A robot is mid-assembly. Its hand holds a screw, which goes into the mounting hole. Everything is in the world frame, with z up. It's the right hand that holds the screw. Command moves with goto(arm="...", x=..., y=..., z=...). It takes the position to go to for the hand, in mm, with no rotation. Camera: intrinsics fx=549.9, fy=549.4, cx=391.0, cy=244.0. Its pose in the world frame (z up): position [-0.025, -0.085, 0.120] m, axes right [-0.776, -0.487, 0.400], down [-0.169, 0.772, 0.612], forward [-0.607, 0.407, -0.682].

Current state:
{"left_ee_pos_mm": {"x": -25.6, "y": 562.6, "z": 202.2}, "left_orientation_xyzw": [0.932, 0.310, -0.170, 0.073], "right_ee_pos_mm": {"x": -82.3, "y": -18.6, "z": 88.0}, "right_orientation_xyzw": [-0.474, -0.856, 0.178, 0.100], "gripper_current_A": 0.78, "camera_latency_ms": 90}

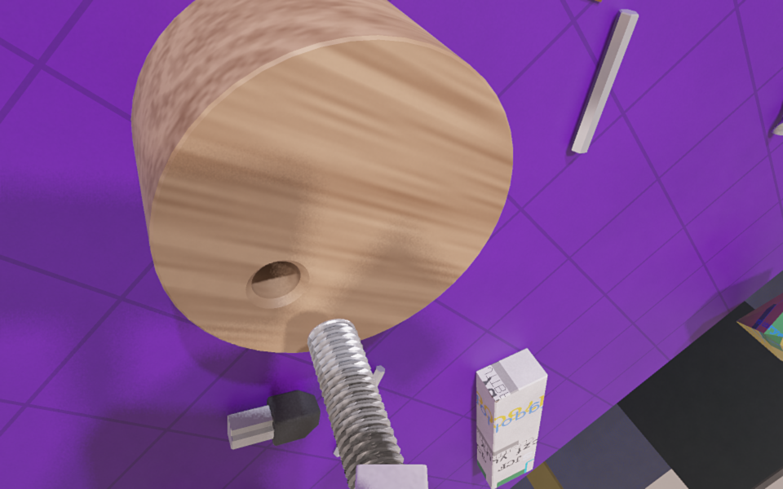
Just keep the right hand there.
goto(arm="right", x=-82.3, y=-18.6, z=88.0)
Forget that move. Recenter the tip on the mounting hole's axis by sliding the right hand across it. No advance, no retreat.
goto(arm="right", x=-75.7, y=-17.2, z=88.0)
